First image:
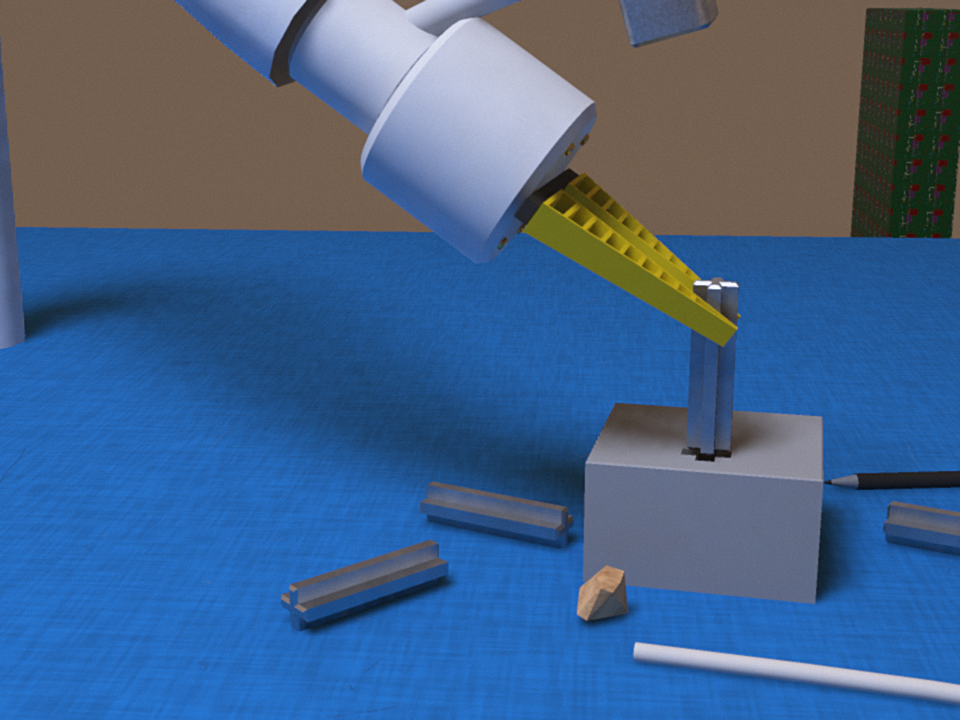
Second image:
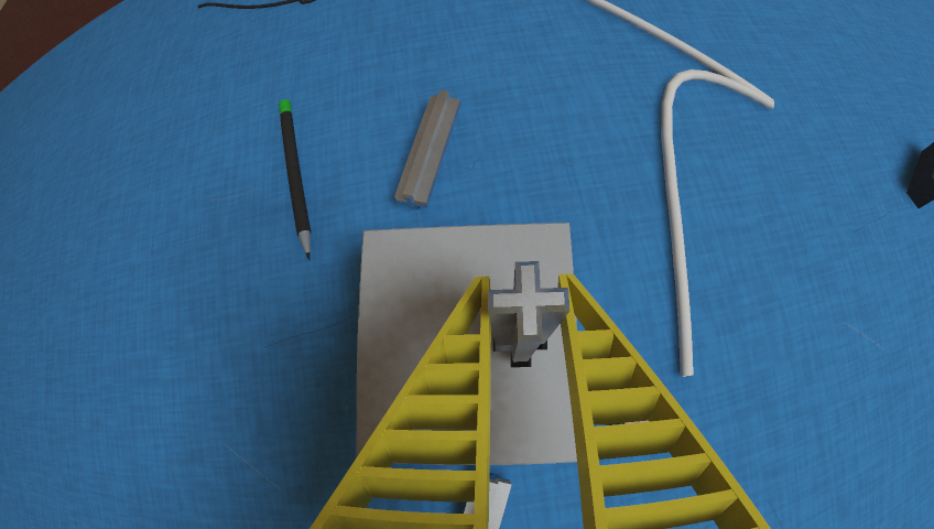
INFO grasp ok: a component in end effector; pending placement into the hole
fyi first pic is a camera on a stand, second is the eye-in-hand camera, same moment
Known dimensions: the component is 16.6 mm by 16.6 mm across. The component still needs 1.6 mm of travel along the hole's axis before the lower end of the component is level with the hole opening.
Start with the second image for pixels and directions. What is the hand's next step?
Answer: It's lined up and straight, so guide it straight in.
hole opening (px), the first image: (706, 453)
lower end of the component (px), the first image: (708, 449)
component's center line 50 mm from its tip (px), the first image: (714, 323)
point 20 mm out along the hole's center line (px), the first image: (708, 403)
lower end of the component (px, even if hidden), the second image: (519, 338)
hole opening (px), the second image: (520, 340)
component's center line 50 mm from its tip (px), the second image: (525, 313)
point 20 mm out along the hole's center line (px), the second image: (522, 333)
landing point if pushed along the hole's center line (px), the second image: (519, 338)
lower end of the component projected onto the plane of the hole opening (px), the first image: (708, 453)
